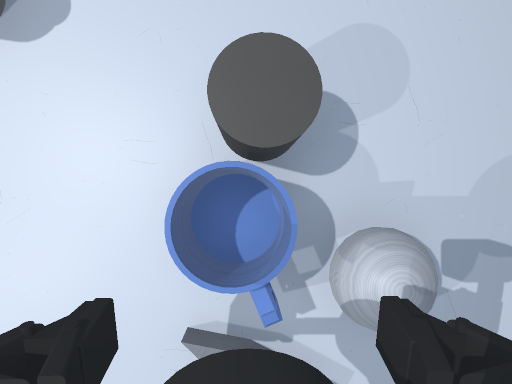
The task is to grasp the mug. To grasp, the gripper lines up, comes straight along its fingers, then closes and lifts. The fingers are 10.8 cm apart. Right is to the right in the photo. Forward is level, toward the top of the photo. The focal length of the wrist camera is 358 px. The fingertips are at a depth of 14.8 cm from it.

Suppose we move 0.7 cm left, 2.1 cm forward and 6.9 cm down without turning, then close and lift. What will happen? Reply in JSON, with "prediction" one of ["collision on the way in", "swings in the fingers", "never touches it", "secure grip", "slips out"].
{"prediction": "secure grip"}

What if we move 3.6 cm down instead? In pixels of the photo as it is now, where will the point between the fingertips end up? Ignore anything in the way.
(248, 297)

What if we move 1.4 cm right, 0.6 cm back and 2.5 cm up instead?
(289, 366)
